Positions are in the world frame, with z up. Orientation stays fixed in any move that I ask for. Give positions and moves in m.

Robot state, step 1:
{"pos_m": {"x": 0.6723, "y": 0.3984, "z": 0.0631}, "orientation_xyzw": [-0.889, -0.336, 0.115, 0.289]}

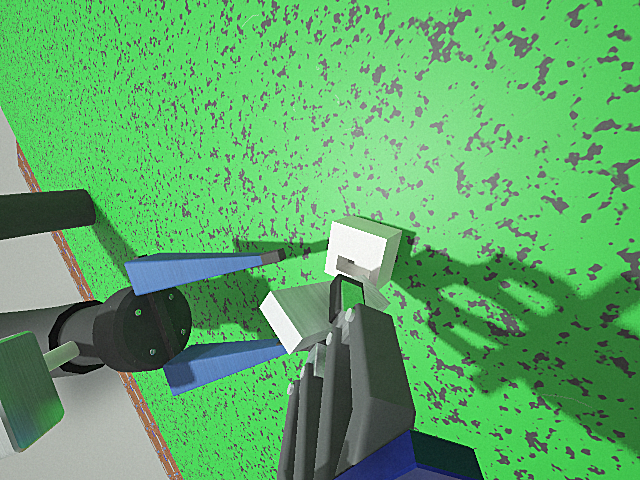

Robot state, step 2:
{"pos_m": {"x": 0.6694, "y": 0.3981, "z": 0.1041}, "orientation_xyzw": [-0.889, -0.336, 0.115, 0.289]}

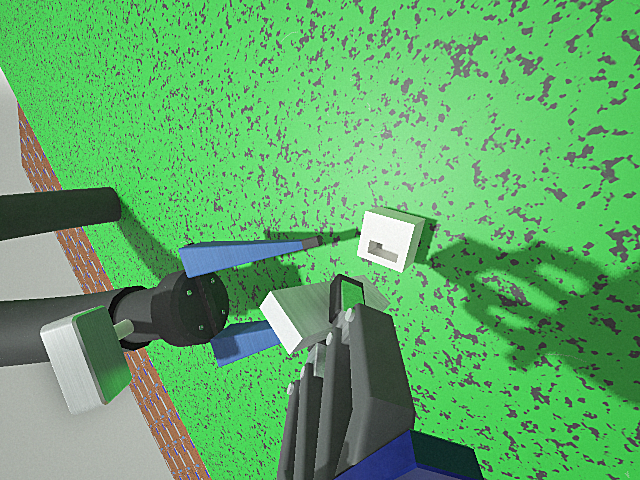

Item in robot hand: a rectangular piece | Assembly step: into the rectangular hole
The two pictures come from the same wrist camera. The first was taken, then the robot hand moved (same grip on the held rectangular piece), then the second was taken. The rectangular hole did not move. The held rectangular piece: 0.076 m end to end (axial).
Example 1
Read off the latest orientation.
[-0.889, -0.336, 0.115, 0.289]
